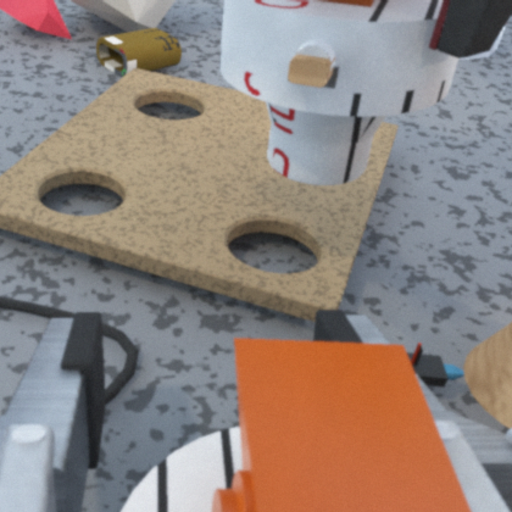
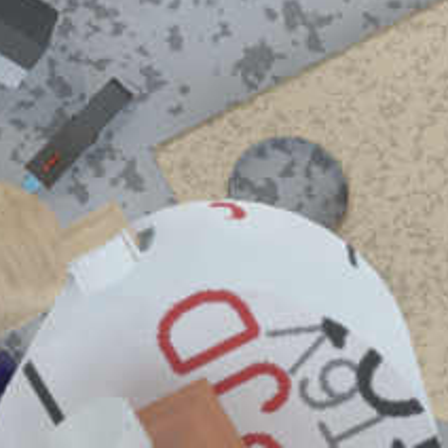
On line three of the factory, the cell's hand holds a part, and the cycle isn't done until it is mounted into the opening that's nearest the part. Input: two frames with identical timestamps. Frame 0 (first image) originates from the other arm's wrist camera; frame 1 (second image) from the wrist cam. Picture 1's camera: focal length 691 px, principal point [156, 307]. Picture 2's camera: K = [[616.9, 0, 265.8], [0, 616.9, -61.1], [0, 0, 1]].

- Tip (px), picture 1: [315, 163]
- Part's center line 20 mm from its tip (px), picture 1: [329, 86]

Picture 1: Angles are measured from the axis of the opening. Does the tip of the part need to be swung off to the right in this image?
No.
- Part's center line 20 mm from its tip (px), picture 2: [228, 363]
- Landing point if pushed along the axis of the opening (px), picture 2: [254, 198]
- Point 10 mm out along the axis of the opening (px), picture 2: [285, 221]
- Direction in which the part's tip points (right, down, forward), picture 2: [0.03, -0.07, 1.00]
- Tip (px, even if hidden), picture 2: [238, 279]
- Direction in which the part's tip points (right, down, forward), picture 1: [-0.02, 0.79, 0.61]

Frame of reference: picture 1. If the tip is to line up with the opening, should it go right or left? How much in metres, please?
0.0063 m left

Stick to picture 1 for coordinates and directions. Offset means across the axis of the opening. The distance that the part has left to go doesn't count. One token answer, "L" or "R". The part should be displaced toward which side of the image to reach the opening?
L

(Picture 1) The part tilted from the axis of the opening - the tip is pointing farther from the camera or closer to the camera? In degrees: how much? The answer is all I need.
1° closer

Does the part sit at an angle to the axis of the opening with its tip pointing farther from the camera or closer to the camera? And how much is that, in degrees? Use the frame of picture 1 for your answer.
1° closer
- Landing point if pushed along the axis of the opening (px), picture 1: [294, 255]
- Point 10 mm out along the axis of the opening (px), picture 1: [280, 213]
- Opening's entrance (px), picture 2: [287, 198]
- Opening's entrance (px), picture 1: [274, 242]

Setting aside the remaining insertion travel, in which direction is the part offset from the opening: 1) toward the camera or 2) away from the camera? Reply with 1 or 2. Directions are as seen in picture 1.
1

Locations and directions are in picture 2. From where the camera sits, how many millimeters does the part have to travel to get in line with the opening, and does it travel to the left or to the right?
7.4 mm, to the right

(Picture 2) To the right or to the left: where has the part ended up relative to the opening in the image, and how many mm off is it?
To the left, 7.4 mm

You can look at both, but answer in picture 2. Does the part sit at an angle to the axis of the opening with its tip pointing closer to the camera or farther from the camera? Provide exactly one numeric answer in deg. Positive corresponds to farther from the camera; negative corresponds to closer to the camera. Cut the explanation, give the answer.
1
